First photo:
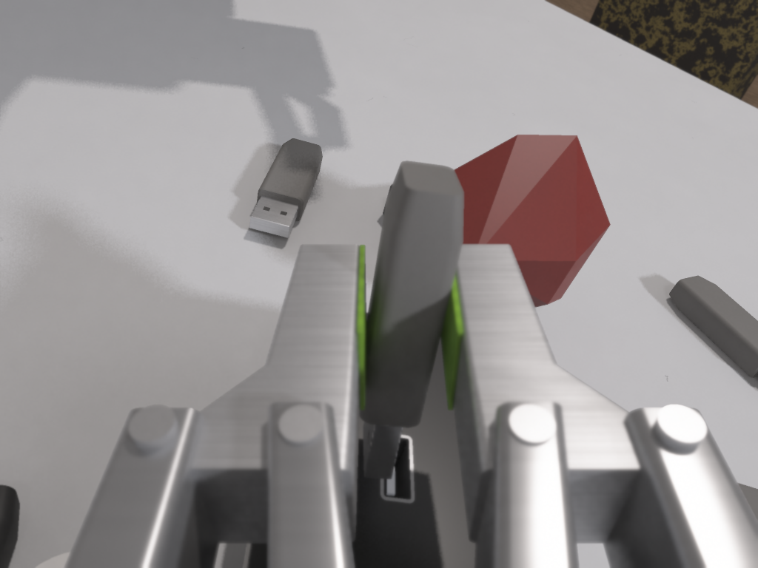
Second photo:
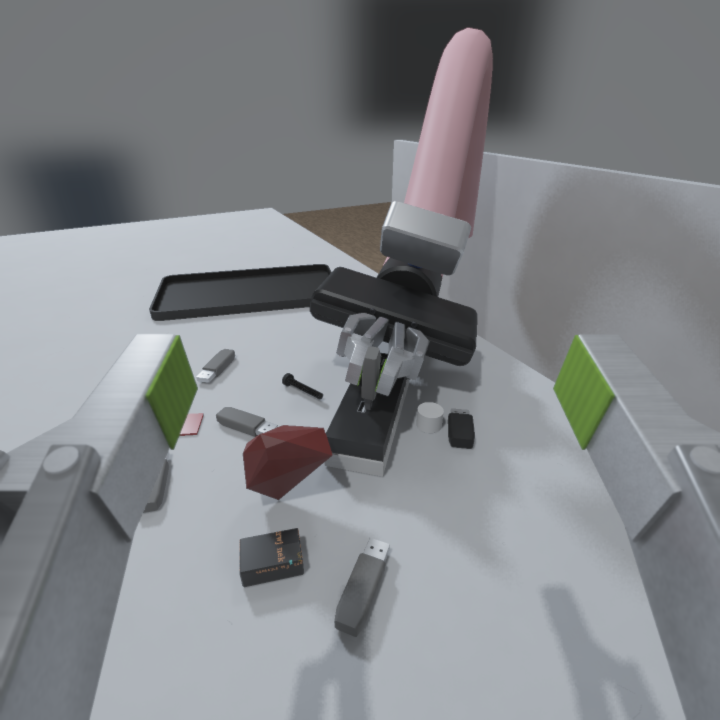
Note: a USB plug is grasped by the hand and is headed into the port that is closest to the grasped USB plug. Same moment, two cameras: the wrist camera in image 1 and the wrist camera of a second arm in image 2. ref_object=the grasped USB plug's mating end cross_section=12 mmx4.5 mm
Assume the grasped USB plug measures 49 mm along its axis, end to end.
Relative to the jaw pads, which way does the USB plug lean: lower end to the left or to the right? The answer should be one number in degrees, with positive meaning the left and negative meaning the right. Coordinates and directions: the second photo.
-9

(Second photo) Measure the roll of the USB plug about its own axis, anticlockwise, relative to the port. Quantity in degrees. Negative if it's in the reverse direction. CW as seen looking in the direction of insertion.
0

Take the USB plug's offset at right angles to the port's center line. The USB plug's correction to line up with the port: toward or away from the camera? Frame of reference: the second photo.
Away

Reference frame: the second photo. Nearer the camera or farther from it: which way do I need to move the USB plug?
Farther from it.

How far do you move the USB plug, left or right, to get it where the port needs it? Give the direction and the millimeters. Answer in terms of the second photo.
4.4 mm left

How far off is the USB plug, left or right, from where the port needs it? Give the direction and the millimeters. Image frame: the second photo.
4.4 mm right

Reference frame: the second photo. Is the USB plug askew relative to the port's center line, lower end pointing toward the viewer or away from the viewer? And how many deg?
13 degrees away

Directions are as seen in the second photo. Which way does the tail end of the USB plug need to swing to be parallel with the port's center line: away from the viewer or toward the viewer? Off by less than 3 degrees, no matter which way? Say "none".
away

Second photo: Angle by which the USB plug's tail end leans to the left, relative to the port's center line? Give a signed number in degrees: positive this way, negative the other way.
-1

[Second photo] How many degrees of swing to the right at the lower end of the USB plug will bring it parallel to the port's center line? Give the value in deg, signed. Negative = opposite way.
1
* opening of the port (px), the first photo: (397, 466)
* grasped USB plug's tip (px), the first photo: (376, 452)
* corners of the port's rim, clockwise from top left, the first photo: (383, 435), (409, 438), (411, 500), (383, 496)
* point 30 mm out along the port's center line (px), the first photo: (448, 351)
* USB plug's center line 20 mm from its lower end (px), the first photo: (395, 356)
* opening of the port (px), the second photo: (363, 406)
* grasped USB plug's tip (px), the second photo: (369, 403)
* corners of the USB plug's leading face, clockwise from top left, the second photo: (368, 396), (374, 397), (370, 410), (364, 409)
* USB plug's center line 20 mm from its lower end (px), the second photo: (370, 384)
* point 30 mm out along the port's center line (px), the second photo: (363, 371)
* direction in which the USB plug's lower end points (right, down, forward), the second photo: [-0.02, 0.71, 0.70]
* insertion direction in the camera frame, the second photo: [0.00, 0.85, 0.52]
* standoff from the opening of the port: 3.5 mm
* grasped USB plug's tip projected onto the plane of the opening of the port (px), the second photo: (369, 407)
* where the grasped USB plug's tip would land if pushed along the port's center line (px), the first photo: (371, 464)
